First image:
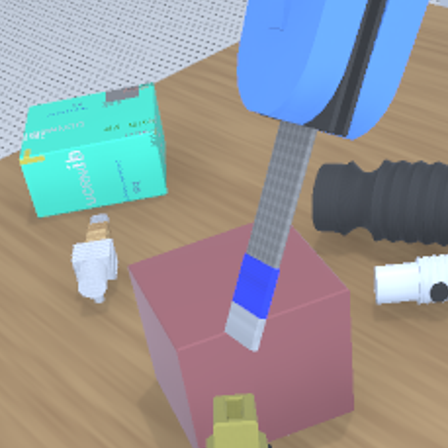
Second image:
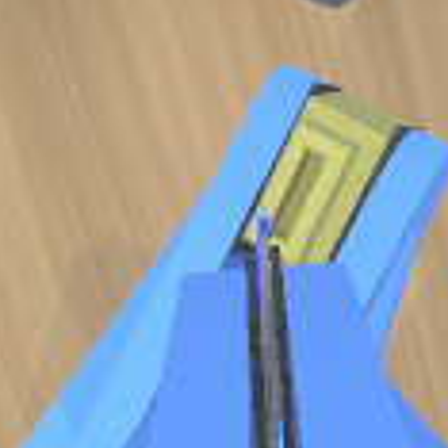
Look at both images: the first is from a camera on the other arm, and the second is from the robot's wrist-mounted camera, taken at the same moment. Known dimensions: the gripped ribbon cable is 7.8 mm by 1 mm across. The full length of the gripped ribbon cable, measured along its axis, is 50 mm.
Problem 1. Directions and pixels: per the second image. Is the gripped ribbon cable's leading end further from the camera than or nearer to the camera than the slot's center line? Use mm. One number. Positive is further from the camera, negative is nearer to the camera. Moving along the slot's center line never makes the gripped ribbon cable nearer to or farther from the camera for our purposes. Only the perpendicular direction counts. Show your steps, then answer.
The second image: tip at (262, 248), slot at (295, 195)
The first image: tip at (240, 341), slot at (234, 407)
Let g be the gap along the axis, d the offset away from the second image's camera, and s the offset downward in the second image
s ≈ 3.4 mm
In the second image it looks 4.5 mm out along the axis: 0.28 g + 0.96 d - 0.04 s = 4.5
In the first image it looks 8.2 mm out along the axis: 0.95 g - 0.23 d - 0.2 s = 8.2
Solving: g = 9.8 mm, d = 2.0 mm
Final answer: 2.0
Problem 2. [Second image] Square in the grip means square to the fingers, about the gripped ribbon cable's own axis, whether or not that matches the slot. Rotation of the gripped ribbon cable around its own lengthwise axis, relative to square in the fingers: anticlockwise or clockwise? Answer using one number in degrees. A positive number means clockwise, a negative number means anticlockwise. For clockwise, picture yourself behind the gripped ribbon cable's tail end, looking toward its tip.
4
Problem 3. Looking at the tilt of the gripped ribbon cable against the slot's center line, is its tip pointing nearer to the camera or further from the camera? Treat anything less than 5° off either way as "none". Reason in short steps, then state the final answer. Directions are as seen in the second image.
Tip at (262, 248)
30 mm back along its center line: (269, 351)
If it were straight, that would be at (151, 299)
The difference has a component of 81.9 px nearer to the camera
At about 12.41 px/mm, that's 81.9 / 12.41 = 6.6 mm
Its tail end leans asin(6.6 / 30) = 13° that way, so its tip points further from the camera
Final answer: further
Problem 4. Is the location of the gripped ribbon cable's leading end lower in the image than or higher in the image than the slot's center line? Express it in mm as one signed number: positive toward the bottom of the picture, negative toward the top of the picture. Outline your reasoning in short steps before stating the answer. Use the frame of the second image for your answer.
Tip at (262, 248), slot at (295, 195)
Gap along the axis ≈ 9.8 mm
Pushed straight in, it lands at (290, 235)
Its miss has a component of 35.7 px toward the bottom of the picture
Scale that way ≈ 10.41 px/mm
Offset = 35.7 / 10.41 = 3.4 mm
Final answer: 3.4
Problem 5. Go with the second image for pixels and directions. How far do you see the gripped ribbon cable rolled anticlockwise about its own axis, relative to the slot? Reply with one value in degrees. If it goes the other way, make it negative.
25
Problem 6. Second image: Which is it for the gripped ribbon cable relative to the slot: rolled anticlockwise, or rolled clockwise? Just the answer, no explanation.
anticlockwise
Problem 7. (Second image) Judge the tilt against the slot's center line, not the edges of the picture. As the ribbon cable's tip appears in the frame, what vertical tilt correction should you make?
Tip tilted down
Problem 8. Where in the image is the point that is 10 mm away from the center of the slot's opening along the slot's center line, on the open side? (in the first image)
(229, 333)
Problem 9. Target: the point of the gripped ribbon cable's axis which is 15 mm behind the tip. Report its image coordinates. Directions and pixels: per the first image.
(273, 218)
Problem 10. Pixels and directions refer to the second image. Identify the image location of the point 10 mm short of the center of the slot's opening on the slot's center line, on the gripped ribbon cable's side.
(266, 206)
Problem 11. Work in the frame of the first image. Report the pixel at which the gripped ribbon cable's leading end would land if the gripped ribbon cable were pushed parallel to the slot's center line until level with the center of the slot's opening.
(244, 415)
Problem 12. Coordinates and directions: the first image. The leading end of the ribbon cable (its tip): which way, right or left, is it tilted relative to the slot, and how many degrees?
Left, 19°
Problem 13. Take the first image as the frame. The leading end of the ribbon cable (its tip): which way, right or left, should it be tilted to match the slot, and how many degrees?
Right, 19°
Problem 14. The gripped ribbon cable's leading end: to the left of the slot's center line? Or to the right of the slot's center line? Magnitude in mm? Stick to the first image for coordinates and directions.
1.4 mm right
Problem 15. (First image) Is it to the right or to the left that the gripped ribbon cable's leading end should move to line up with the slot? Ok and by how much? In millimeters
1.4 mm left
